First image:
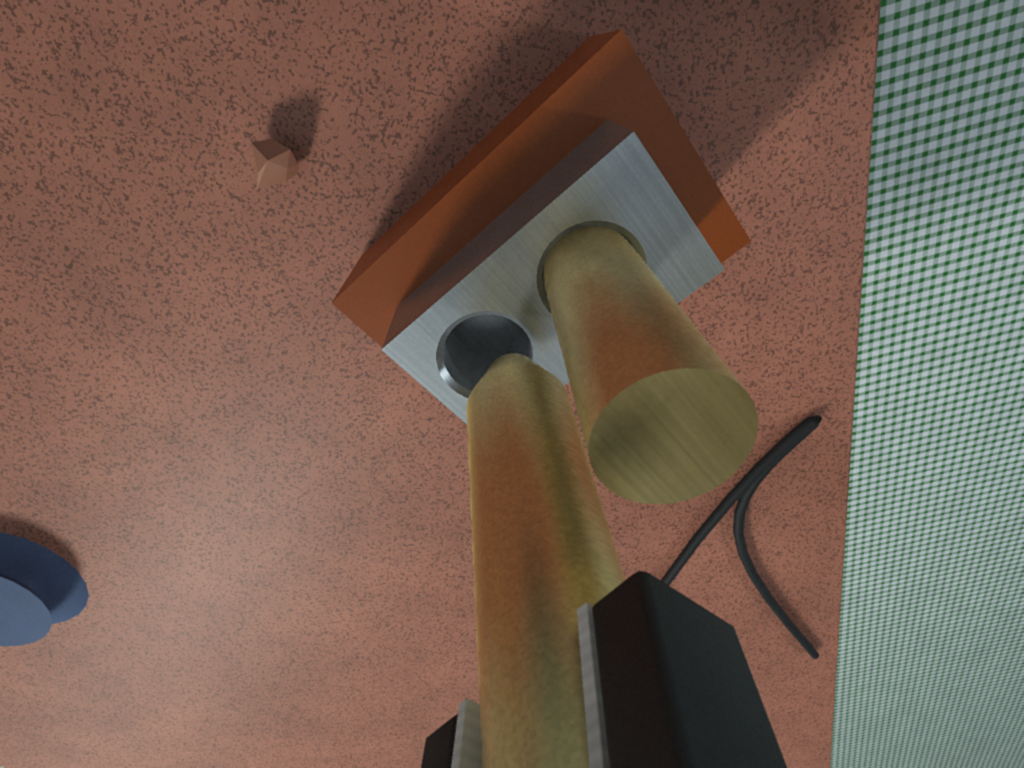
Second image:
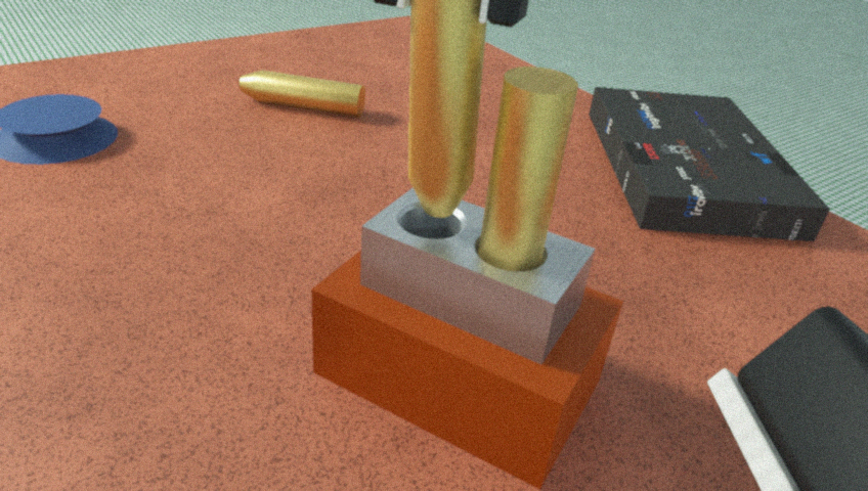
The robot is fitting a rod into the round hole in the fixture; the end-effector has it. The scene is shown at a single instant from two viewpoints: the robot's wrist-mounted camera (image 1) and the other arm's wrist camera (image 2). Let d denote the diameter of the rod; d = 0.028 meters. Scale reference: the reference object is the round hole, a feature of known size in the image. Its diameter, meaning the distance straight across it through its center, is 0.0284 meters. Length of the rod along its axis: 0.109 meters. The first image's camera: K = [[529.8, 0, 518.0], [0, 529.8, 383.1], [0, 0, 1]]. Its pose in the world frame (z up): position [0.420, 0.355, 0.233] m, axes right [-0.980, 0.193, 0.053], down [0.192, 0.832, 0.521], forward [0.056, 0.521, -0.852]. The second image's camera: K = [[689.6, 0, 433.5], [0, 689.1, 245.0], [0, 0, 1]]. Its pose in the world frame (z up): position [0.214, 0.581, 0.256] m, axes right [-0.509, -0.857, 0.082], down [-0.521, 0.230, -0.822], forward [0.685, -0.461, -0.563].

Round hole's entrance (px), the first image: (488, 358)
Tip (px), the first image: (512, 373)
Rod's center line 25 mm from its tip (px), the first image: (521, 428)
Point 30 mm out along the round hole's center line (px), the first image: (488, 413)
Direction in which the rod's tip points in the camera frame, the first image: [-0.11, -0.58, 0.81]
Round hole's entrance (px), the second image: (431, 219)
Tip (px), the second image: (439, 208)
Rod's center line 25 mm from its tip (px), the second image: (441, 159)
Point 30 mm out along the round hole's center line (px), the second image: (437, 161)
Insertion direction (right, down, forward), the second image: [-0.08, 0.82, 0.56]
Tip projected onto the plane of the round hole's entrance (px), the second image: (437, 227)
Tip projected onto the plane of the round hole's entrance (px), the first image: (510, 357)

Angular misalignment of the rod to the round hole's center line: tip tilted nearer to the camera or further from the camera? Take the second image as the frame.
Further

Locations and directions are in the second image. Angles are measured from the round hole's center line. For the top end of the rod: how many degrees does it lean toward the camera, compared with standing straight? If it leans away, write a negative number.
+4°

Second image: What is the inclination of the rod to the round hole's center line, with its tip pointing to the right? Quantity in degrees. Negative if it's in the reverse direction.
2

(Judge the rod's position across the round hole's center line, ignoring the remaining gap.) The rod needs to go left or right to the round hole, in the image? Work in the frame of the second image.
Left

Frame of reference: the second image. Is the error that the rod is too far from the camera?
No

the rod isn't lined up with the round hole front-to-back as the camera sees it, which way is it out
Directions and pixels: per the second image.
forward, toward the camera

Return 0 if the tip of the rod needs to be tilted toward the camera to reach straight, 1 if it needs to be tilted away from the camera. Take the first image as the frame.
1

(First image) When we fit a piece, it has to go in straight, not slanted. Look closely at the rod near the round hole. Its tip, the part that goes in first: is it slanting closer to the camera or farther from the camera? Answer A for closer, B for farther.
A
